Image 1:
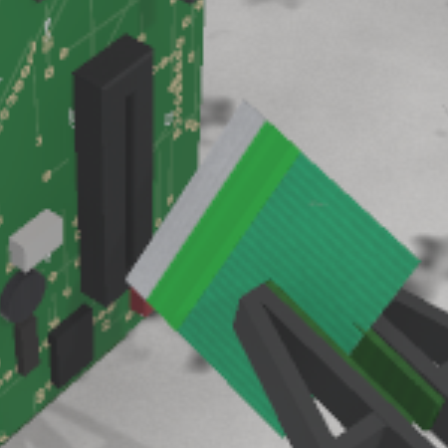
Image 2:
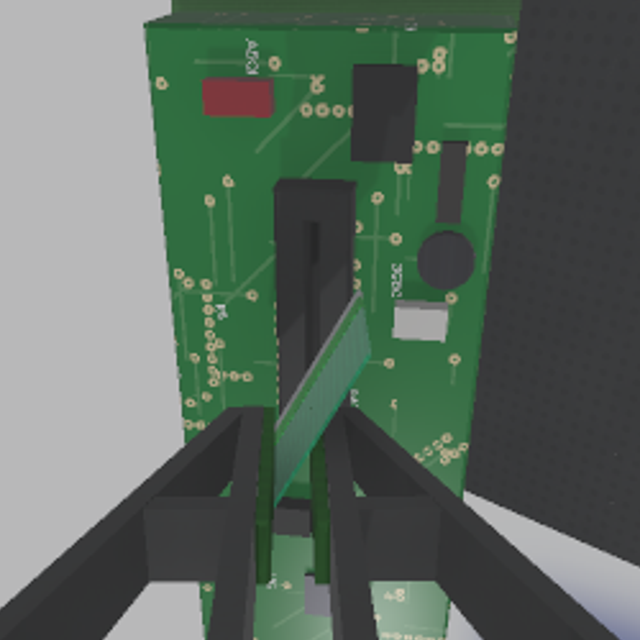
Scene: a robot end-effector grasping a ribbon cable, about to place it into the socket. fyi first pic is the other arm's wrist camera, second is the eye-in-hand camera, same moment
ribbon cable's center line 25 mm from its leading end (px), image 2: (290, 464)

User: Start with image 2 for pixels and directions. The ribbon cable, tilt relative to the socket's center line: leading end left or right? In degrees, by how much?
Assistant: left, 4 degrees

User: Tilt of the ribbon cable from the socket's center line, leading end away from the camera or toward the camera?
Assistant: away
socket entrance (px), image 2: (312, 334)
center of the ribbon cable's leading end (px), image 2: (299, 388)

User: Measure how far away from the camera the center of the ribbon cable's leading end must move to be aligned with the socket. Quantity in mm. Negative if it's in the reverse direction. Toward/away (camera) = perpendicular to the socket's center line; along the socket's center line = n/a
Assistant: -3.7

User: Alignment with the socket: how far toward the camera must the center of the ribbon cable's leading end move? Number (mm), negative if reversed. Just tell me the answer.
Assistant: 3.7
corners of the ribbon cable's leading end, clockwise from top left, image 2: (355, 293), (359, 296), (249, 475), (245, 473)
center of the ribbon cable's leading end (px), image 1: (183, 193)
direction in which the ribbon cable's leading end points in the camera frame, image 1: [-0.65, -0.68, 0.35]

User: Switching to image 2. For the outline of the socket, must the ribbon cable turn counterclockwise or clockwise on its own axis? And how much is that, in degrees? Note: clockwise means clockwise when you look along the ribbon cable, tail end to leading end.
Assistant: counterclockwise, 29 degrees
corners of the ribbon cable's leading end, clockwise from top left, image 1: (240, 104), (242, 104), (130, 275), (127, 276)
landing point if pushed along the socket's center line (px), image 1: (132, 164)
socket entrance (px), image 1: (130, 186)
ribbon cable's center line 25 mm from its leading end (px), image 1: (321, 326)
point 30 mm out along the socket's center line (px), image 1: (318, 295)

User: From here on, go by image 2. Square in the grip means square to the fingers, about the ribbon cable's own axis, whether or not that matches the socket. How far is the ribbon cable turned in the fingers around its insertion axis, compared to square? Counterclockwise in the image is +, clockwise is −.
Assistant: -30°

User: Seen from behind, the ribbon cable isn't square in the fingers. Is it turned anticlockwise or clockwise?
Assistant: clockwise
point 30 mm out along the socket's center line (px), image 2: (267, 456)
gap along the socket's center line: 8.4 mm
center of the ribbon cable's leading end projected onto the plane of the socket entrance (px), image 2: (310, 359)

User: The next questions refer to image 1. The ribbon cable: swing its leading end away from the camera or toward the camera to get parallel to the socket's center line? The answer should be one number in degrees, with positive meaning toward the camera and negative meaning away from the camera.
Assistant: -4

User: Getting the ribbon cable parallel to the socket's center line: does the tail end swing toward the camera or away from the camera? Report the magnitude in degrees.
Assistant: toward, 4 degrees

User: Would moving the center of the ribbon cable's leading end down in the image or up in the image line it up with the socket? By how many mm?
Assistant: down, 2.6 mm
